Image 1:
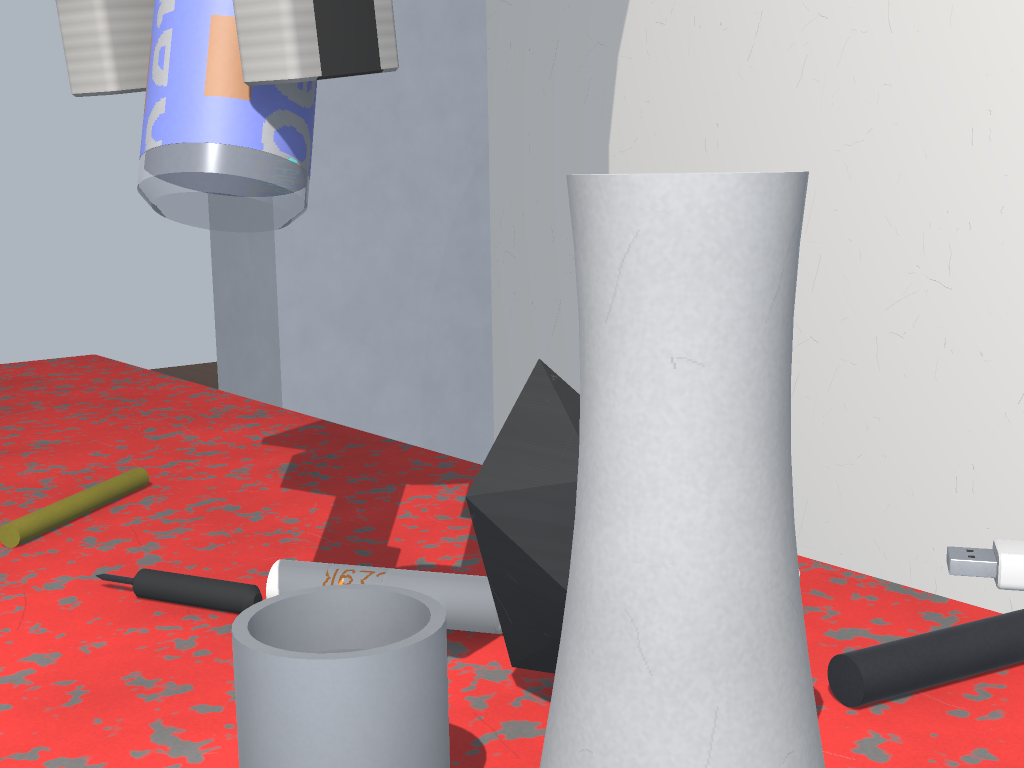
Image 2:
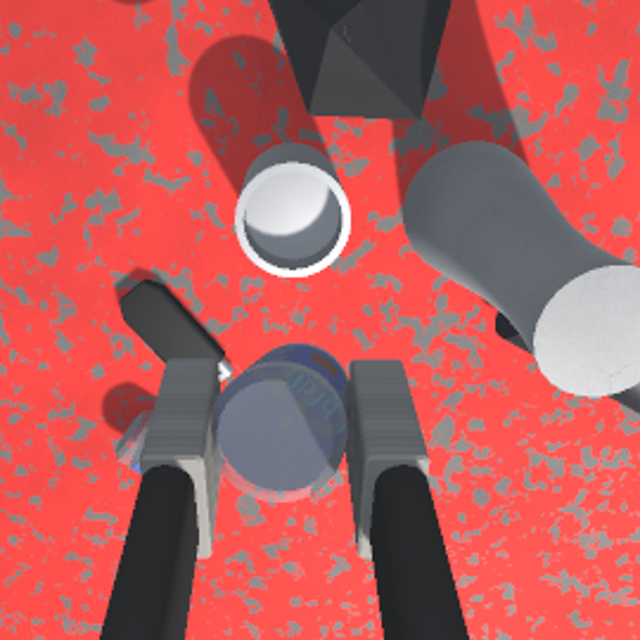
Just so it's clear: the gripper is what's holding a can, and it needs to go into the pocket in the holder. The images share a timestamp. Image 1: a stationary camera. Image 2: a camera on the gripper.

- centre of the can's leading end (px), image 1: (222, 213)
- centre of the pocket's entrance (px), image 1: (340, 618)
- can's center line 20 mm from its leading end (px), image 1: (234, 74)
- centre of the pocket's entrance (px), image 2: (292, 222)
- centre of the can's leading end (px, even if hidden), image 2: (299, 393)
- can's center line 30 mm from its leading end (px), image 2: (282, 424)
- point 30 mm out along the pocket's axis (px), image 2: (294, 251)
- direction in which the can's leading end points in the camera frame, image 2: [0.12, -0.12, 0.98]
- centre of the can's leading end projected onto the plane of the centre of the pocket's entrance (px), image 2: (295, 292)
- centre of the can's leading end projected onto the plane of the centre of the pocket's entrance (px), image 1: (246, 665)
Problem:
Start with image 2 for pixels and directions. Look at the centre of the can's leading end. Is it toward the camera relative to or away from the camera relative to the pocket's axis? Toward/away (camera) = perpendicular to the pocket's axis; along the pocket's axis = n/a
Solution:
away
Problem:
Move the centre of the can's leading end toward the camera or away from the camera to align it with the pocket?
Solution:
toward
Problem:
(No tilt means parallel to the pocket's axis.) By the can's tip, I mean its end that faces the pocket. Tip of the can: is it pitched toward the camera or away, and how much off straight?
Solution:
Away, 18°
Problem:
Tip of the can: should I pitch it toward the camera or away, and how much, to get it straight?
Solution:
Toward, 18°
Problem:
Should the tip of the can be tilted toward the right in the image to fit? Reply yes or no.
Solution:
no
